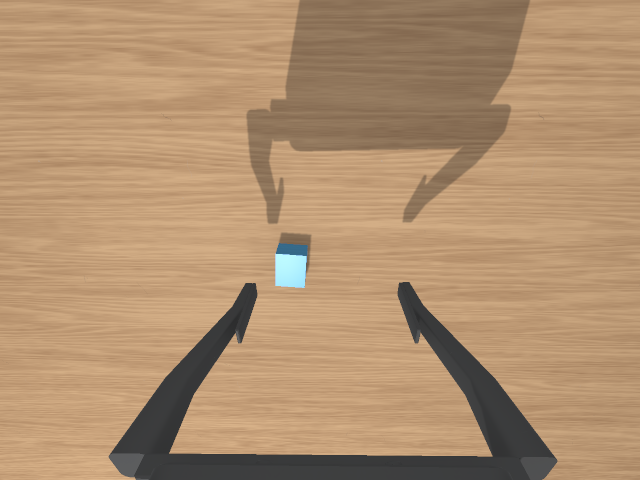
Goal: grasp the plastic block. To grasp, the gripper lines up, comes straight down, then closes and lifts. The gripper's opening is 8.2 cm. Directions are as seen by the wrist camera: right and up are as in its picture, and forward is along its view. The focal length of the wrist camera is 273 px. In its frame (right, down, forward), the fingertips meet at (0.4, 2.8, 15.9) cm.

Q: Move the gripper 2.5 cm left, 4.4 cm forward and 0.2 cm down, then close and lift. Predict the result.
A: It's held firmly, and lifts cleanly.

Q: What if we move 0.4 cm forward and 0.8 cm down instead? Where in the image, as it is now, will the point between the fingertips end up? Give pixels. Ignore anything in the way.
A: (326, 301)

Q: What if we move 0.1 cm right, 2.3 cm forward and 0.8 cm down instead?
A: (327, 294)

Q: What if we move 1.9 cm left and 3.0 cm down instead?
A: (295, 340)

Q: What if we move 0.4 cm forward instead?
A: (326, 287)

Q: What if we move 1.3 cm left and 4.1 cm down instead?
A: (305, 358)

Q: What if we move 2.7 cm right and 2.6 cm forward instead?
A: (366, 281)

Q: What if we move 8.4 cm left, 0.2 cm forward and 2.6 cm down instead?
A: (184, 331)

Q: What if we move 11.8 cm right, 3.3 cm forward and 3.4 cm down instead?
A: (493, 328)
